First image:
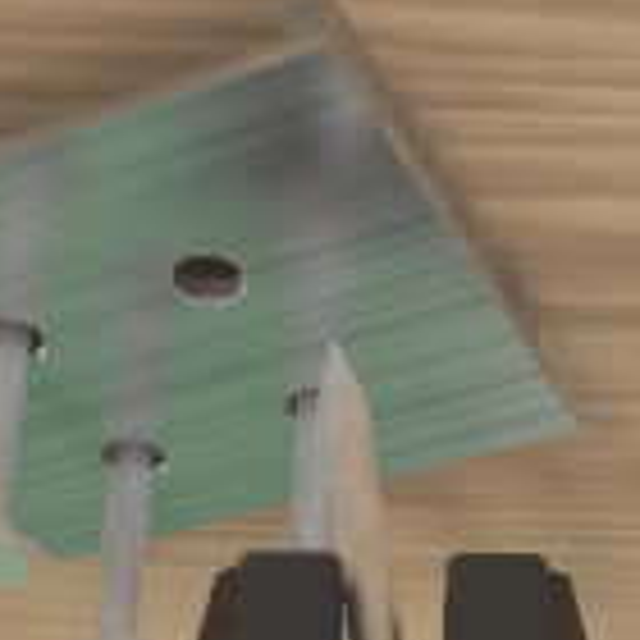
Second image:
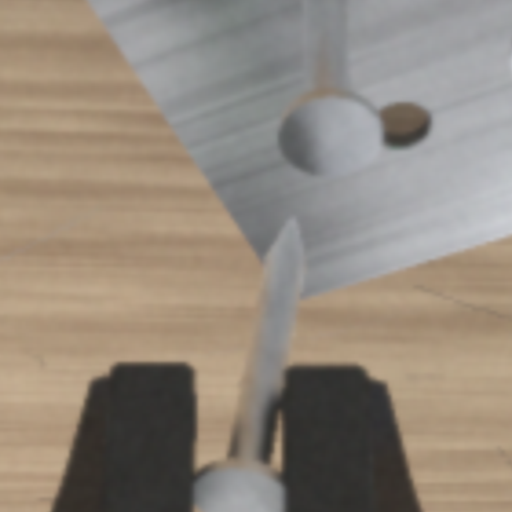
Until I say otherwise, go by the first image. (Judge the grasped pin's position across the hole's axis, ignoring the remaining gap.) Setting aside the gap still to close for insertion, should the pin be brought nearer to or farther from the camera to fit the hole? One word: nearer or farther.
farther

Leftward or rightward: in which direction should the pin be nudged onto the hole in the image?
Leftward

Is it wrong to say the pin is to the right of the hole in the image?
No

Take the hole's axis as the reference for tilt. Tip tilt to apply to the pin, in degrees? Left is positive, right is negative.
-8°
